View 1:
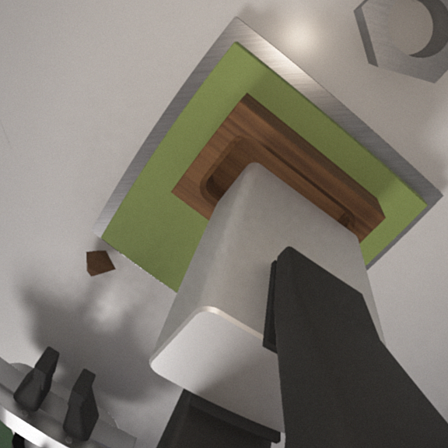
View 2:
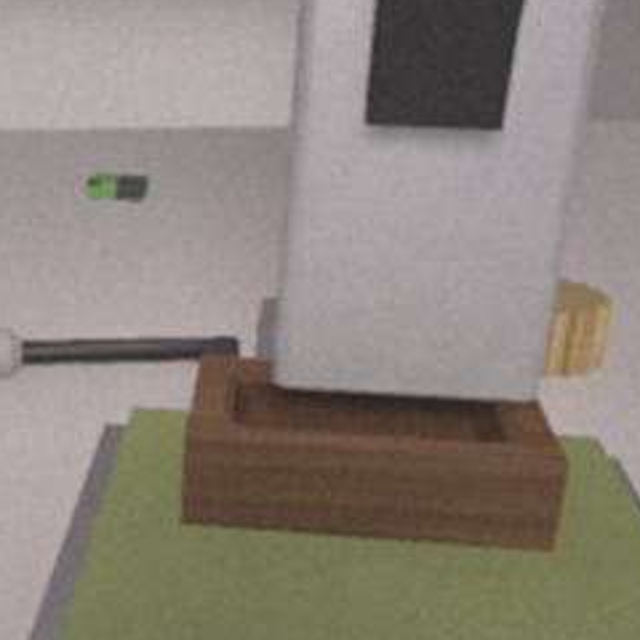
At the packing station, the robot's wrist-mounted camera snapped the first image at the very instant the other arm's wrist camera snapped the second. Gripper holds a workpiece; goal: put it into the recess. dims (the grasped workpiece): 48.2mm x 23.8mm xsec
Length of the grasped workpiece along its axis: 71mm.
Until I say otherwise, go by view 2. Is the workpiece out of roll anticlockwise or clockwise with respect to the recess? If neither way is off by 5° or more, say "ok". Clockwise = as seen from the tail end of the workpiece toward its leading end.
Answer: ok
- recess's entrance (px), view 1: (278, 206)
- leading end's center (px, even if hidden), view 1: (288, 224)
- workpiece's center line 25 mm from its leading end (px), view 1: (286, 265)
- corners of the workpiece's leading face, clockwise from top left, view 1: (253, 160), (359, 239), (318, 279), (215, 208)
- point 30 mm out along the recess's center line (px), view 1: (272, 251)
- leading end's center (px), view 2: (399, 373)
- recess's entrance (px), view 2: (367, 403)
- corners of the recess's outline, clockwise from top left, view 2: (237, 369), (492, 385), (514, 440), (231, 421)
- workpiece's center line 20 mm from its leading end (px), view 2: (411, 271)
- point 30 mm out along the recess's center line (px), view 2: (384, 252)
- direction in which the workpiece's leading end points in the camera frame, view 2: [-0.02, 0.91, 0.42]
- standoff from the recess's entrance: 6.8 mm
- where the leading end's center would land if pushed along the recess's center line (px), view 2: (395, 405)
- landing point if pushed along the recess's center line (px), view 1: (288, 215)
